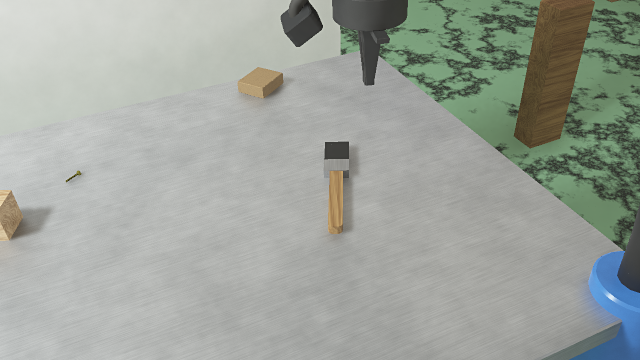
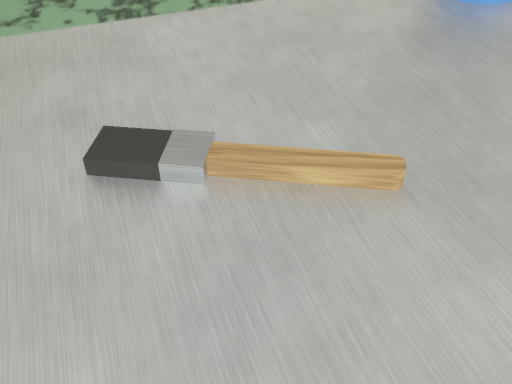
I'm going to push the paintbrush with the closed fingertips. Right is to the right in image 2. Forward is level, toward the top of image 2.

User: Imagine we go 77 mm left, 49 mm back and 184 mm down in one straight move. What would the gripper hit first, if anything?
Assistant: The paintbrush
